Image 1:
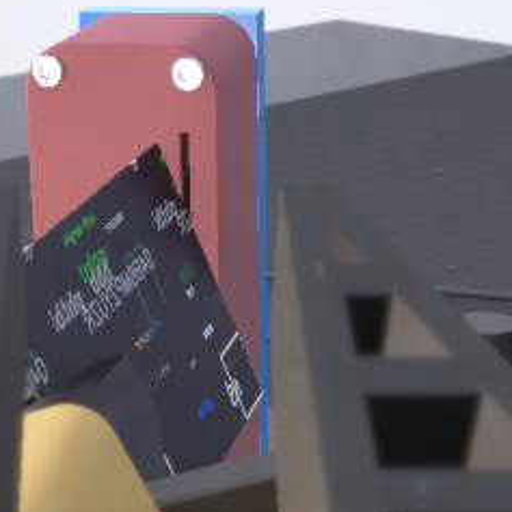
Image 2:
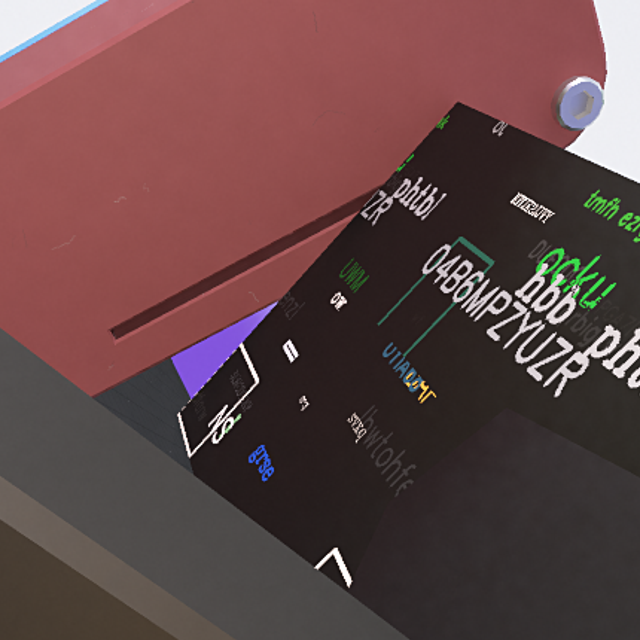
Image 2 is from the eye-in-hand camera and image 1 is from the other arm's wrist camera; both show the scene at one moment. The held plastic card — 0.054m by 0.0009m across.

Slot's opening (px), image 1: (187, 269)
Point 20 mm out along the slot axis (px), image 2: (332, 288)
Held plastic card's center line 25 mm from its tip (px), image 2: (359, 332)
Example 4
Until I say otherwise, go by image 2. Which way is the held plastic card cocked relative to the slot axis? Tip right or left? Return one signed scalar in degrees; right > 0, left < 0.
1
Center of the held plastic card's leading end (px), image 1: (209, 269)
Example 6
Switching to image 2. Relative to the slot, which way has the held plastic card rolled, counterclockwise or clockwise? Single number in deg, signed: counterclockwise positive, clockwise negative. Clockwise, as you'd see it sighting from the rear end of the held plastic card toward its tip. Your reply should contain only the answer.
22
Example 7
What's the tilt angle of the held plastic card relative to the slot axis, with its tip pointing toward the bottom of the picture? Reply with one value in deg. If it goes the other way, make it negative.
1
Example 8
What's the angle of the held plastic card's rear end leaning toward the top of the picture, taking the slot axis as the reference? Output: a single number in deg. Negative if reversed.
1
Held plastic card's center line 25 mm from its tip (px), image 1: (174, 311)
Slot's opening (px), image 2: (295, 239)
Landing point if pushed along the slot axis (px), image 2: (310, 268)
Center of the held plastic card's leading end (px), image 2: (311, 269)
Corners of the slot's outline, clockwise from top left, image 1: (180, 137), (188, 137), (194, 394), (187, 393)
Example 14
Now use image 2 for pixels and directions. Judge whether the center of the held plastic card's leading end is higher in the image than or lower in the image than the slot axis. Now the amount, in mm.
4 mm lower
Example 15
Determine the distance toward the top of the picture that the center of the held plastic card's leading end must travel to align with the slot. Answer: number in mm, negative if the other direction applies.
4
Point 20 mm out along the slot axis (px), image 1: (161, 302)
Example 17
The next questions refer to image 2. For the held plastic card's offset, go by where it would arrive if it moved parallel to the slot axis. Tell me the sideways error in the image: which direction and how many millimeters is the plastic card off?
Right, 2 mm
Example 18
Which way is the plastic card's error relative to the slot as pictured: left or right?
Right
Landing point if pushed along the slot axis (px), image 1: (210, 269)
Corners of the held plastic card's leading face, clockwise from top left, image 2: (449, 110), (453, 115), (188, 410), (183, 406)
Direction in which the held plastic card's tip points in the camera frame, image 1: [0.29, -0.31, 0.91]
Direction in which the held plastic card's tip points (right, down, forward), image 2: [-0.13, -0.51, 0.85]
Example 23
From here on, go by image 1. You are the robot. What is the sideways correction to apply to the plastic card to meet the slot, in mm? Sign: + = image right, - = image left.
-4 mm
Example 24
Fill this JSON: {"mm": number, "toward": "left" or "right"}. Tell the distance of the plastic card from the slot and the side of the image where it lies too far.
{"mm": 4, "toward": "right"}
